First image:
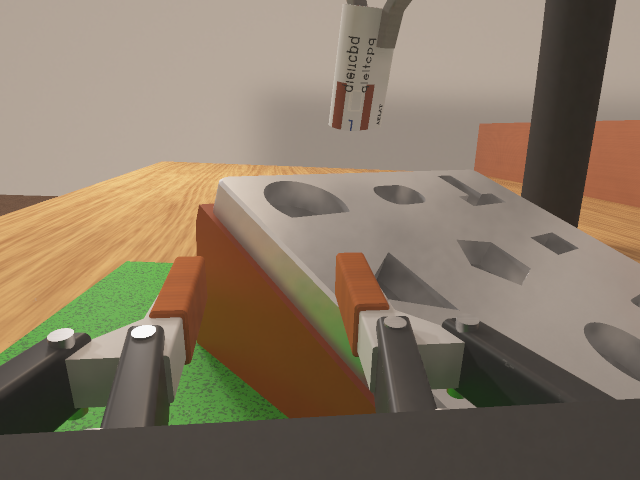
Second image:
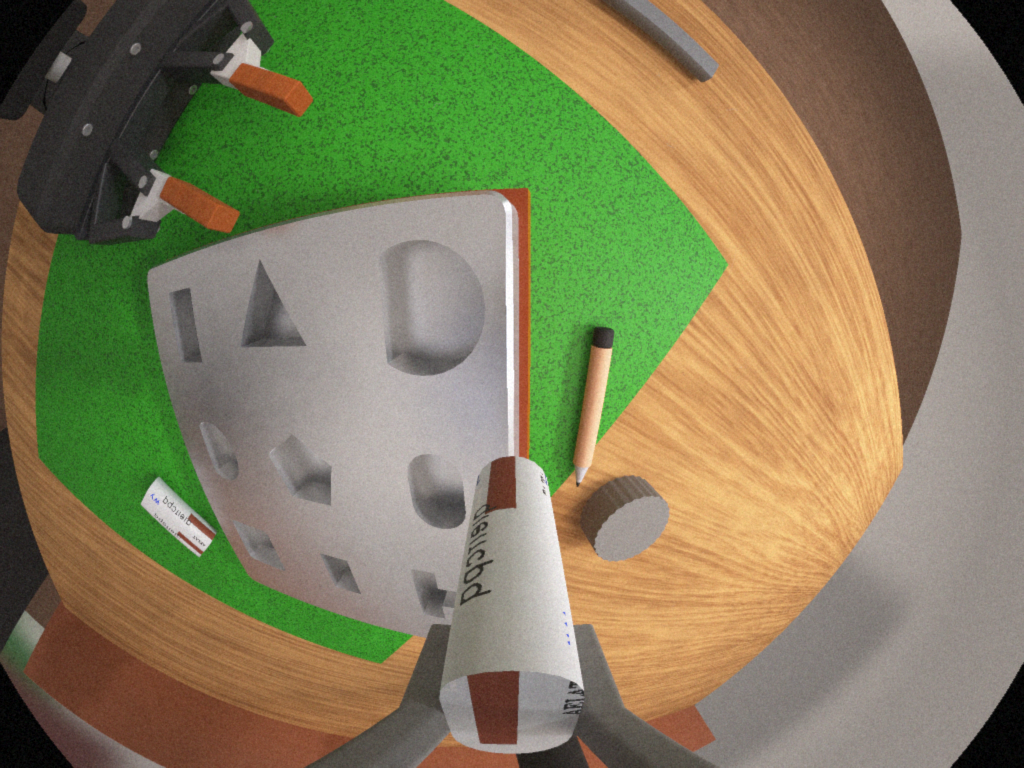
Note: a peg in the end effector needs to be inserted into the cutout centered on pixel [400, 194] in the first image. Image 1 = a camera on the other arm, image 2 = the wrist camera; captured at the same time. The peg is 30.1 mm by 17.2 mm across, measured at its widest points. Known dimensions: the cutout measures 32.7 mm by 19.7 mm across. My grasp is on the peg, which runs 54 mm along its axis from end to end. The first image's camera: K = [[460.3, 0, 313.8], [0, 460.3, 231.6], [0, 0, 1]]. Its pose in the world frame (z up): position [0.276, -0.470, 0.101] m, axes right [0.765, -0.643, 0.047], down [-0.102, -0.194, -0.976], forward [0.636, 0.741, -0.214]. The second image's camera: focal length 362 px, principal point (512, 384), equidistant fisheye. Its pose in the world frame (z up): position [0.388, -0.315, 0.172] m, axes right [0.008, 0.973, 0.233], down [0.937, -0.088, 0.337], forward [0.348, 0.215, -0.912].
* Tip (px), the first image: (355, 125)
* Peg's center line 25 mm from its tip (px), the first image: (362, 74)
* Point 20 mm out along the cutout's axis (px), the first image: (414, 159)
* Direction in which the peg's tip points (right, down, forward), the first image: [-0.10, 0.89, 0.45]
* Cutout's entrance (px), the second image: (436, 494)
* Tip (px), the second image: (512, 510)
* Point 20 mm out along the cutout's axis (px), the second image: (416, 533)
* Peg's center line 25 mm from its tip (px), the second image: (512, 581)
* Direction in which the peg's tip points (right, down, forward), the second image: [0.00, -0.23, 0.97]
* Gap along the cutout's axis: 25 mm
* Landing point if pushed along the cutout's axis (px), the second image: (522, 457)
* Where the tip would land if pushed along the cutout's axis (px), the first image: (340, 169)

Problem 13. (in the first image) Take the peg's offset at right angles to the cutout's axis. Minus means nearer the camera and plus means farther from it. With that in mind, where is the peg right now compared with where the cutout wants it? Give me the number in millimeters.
+5 mm

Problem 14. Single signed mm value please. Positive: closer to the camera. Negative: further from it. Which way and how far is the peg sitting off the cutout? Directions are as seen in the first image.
-5

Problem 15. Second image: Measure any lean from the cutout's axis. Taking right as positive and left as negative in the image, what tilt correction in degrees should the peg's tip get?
5°

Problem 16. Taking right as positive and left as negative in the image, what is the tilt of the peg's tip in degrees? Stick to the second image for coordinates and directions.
-5°
